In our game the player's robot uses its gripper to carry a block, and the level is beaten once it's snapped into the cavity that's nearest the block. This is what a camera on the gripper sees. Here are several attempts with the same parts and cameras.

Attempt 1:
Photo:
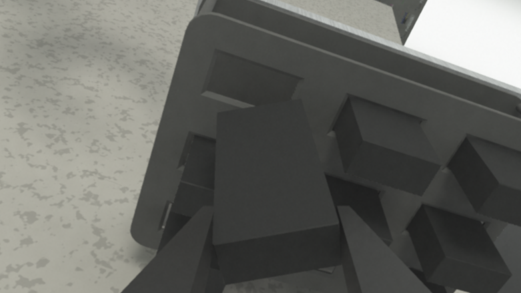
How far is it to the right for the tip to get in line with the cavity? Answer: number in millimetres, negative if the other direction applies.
-6.1
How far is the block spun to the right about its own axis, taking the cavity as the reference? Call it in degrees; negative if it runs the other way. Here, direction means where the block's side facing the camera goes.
-28
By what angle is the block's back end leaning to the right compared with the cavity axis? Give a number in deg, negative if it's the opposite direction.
6
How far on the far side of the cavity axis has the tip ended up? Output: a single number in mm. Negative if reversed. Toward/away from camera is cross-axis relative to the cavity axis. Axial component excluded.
9.5

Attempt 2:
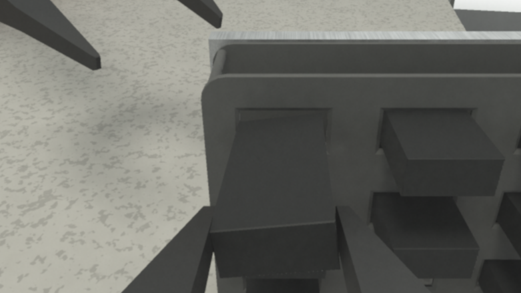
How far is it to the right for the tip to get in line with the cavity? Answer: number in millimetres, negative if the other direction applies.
0.5
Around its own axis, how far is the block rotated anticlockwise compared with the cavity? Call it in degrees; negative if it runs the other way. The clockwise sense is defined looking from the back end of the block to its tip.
8
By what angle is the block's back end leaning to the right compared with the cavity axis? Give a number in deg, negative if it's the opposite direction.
-2
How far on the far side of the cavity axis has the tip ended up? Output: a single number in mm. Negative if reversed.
0.6

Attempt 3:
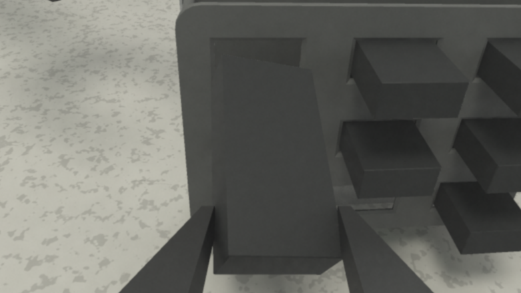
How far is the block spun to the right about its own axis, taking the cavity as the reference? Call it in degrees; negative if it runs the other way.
15
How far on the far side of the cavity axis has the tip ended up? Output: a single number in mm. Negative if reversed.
-6.9
